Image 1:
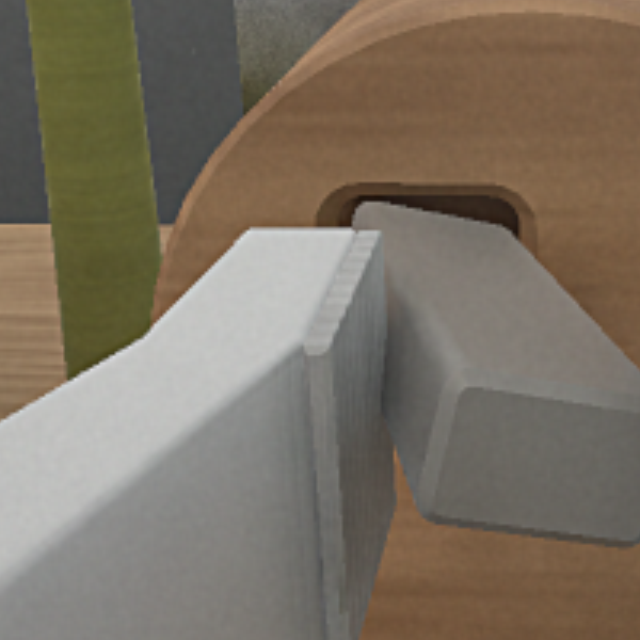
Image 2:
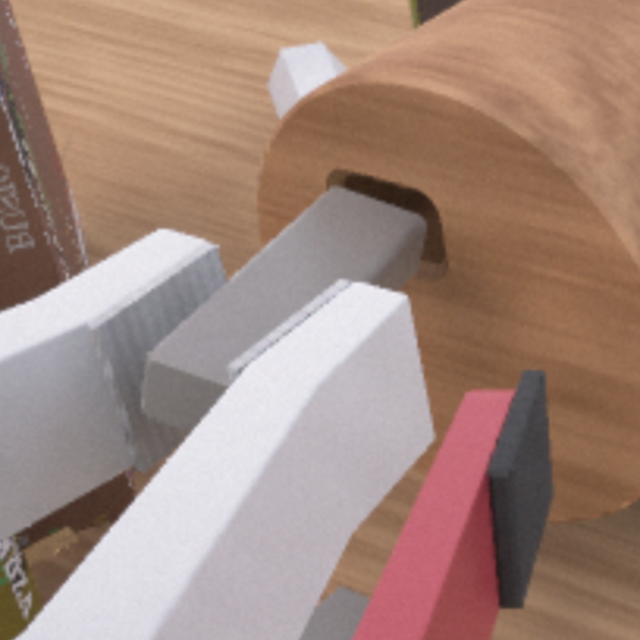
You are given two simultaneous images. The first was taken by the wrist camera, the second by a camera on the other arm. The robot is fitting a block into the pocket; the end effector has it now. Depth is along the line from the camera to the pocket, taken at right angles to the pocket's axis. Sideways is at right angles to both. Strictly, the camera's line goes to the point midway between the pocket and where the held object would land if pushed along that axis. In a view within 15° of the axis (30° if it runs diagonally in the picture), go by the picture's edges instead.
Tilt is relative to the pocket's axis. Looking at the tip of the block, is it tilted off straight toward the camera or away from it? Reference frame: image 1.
Away
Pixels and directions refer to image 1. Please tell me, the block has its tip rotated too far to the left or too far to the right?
Too far to the left.
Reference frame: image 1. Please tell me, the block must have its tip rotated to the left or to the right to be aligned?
To the right.
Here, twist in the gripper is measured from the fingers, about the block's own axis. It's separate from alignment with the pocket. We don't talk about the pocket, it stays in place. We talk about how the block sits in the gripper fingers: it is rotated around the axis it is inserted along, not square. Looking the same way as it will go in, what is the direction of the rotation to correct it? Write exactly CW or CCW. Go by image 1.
CCW
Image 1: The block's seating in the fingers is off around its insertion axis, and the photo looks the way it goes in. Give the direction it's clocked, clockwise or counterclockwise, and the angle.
clockwise, 15°
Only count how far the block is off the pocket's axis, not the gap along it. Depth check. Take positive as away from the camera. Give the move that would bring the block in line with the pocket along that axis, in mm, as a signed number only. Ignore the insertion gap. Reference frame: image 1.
+1.0
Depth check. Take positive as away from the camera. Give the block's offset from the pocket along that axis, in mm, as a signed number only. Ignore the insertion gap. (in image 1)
-1.0
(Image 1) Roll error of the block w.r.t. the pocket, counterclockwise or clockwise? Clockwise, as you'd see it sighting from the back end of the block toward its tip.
clockwise
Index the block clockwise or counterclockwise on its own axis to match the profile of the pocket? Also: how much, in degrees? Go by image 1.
counterclockwise, 16°
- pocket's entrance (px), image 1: [427, 262]
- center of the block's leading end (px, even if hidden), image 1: [425, 262]
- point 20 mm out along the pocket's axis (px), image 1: [394, 343]
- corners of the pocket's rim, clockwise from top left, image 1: [332, 200], [517, 202], [520, 322], [339, 320]
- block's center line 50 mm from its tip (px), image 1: [534, 436]
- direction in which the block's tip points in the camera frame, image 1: [-0.27, -0.19, 0.94]
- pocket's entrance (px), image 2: [386, 225]
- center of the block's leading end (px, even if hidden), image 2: [375, 227]
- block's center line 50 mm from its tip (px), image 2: [221, 385]
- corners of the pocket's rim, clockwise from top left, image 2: [332, 176], [428, 201], [440, 274], [347, 247]
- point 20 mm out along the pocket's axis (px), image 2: [300, 287]
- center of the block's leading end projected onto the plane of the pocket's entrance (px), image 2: [386, 219]
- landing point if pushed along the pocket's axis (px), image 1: [429, 253]
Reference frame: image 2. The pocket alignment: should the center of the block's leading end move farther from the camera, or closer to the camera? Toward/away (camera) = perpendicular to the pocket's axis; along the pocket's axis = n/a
farther
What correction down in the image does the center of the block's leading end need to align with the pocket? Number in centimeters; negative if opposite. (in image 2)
0.06
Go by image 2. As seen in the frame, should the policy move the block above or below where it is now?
Below
